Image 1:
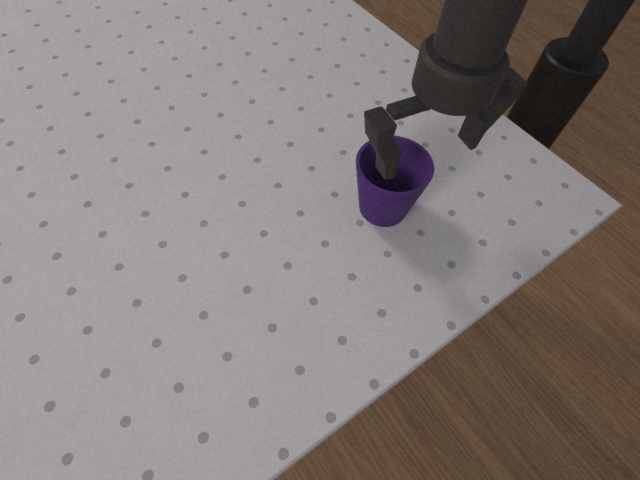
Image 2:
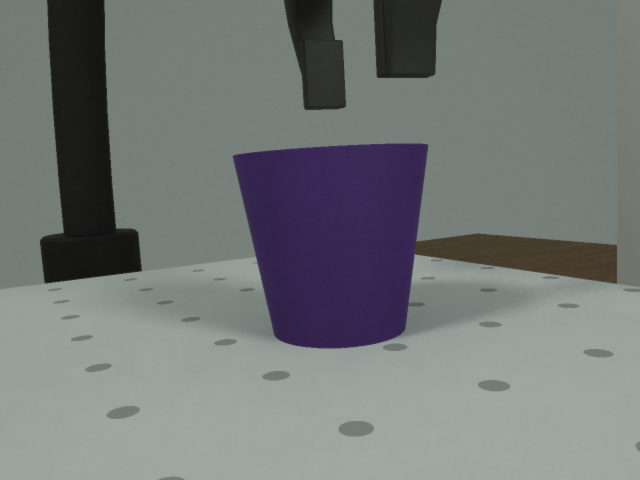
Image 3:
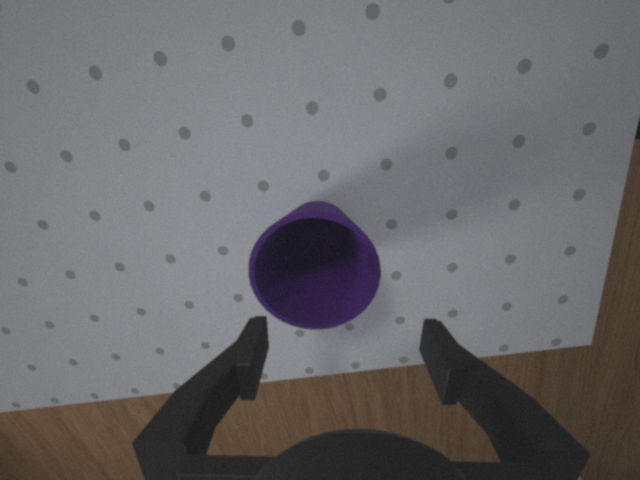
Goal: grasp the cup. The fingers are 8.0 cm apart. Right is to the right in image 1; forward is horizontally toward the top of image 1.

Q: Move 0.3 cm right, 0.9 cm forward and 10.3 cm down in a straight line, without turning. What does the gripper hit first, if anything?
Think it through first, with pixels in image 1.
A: Path of the gripper's tip: [427, 155] to [405, 213]
Height above the table: 9.6 cm to -0.6 cm
After 2.5 cm, a finger hits the cup at [381, 190].
Answer: The cup
